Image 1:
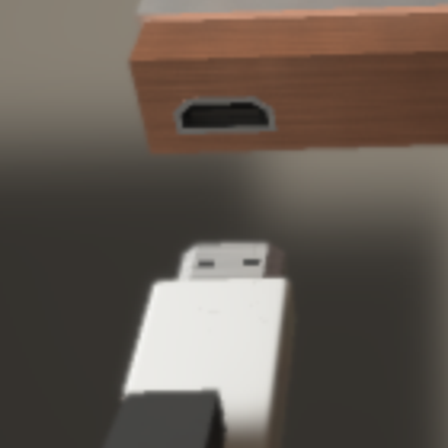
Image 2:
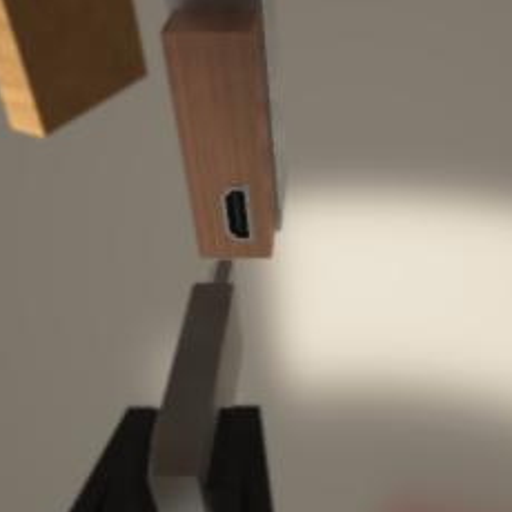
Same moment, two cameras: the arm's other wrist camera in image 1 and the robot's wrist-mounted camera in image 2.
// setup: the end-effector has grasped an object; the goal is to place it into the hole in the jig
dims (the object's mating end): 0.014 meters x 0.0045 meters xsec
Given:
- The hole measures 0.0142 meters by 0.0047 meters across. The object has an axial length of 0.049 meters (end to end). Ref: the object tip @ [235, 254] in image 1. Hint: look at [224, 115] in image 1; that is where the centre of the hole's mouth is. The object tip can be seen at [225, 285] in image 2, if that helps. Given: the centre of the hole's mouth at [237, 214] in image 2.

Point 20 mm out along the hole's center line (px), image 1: [205, 190]
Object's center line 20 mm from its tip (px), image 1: [214, 361]
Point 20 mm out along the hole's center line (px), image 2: [225, 268]
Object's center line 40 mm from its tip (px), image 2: [190, 455]
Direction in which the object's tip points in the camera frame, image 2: [-0.01, -0.62, 0.79]
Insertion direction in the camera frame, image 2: [-0.01, -0.62, 0.79]
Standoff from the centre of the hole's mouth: 32 mm
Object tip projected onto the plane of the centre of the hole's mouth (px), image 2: [243, 195]
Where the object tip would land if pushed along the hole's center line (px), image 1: [260, 125]
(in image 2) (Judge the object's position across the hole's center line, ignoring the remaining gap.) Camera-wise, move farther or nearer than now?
Farther
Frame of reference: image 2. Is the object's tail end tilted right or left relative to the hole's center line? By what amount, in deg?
0°
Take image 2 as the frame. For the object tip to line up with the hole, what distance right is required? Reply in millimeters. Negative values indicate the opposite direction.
-1
